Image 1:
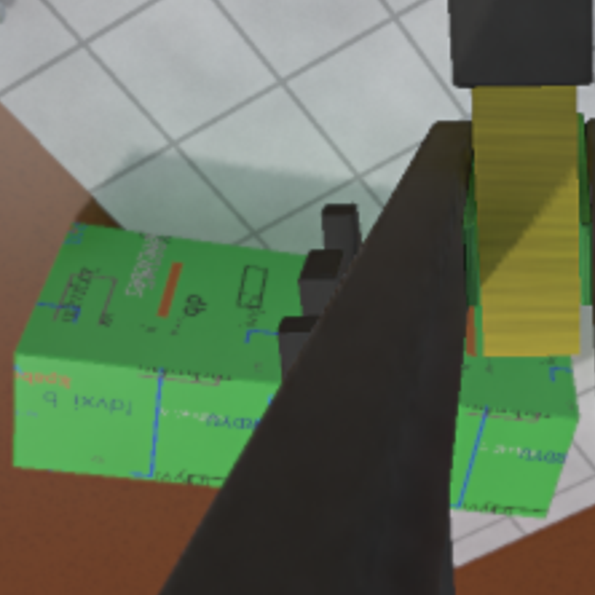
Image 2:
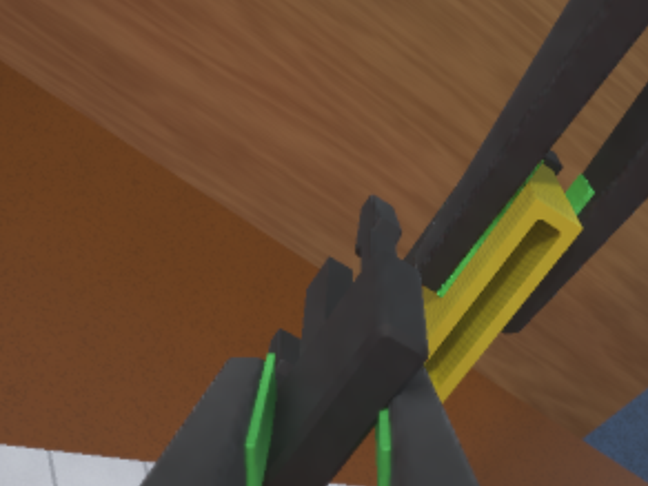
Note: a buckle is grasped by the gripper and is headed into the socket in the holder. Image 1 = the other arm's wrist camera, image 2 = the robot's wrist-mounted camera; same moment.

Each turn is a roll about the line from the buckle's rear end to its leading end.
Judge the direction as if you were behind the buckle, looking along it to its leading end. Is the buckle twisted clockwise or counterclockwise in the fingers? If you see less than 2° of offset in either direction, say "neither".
Clockwise
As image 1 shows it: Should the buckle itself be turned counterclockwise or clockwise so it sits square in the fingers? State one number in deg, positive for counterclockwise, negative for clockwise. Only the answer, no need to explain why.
-31.5
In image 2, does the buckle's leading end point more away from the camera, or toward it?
Away
